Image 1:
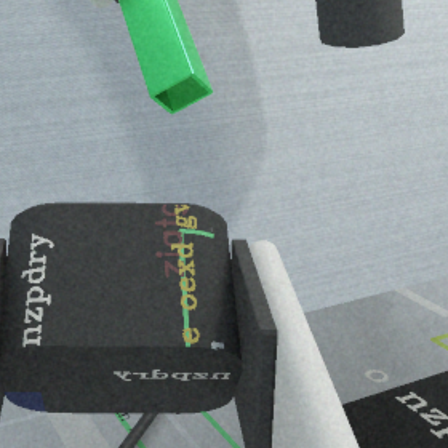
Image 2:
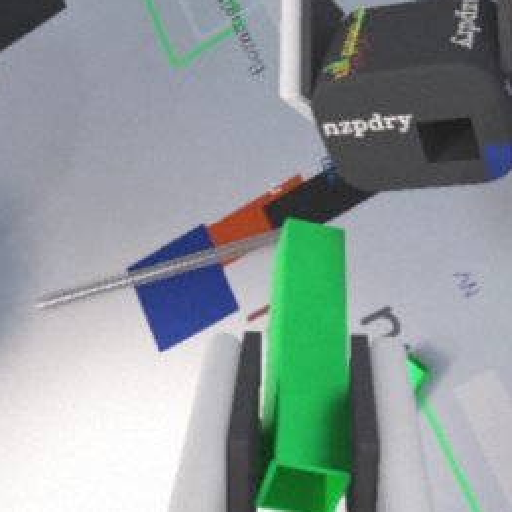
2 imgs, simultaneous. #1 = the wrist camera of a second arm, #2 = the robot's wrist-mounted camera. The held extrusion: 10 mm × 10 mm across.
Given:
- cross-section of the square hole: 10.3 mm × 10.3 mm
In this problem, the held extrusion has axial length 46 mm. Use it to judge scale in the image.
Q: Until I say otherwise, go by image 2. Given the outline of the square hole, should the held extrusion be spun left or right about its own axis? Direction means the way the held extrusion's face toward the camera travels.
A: left
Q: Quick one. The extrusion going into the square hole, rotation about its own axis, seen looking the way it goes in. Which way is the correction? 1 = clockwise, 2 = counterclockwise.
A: 2
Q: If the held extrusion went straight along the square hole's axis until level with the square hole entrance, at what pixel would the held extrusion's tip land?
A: (343, 127)
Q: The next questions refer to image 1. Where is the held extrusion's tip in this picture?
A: (182, 94)
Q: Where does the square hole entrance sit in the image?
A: (81, 250)
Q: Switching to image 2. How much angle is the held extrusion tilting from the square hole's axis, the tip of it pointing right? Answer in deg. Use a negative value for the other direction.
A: -10
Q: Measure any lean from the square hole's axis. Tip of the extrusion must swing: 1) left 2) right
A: 2
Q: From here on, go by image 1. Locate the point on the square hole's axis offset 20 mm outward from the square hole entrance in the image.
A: (84, 156)
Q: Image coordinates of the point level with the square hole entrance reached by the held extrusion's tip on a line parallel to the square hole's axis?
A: (192, 234)
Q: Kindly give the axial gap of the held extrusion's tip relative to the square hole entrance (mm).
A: 30.5 mm
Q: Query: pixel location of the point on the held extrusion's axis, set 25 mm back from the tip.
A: (148, 1)
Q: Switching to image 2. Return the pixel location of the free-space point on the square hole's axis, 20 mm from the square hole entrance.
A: (436, 218)
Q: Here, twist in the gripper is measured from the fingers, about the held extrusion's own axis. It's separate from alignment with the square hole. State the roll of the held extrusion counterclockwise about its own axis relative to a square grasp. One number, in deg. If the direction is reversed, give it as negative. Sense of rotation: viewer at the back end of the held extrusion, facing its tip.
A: -13
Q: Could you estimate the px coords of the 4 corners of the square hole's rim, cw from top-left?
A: (415, 122), (470, 117), (481, 159), (428, 163)
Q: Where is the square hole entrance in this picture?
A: (448, 141)
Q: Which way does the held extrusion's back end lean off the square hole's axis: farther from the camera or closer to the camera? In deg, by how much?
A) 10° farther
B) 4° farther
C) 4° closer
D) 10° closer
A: D
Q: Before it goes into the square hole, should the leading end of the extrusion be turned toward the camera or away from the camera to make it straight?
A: toward
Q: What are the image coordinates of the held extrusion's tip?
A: (308, 246)
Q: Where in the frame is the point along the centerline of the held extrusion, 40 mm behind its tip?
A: (303, 448)
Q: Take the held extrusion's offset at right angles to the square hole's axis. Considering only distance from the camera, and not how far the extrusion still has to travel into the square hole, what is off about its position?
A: It is too far from the camera
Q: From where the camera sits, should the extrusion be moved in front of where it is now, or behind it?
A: in front
